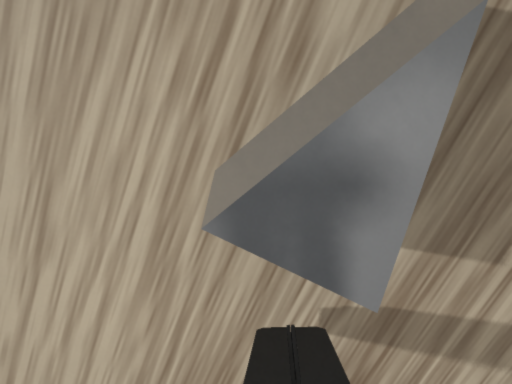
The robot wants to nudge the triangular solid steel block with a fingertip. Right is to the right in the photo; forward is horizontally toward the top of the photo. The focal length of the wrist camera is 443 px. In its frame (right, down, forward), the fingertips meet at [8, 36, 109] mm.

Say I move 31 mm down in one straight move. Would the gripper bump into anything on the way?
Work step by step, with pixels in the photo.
Path of the gripper's tip: [290, 337] to [283, 266]
Height above the table: 11 mm to -20 mm
After 12 mm, a finger hits the table at [288, 295].
Answer: Yes
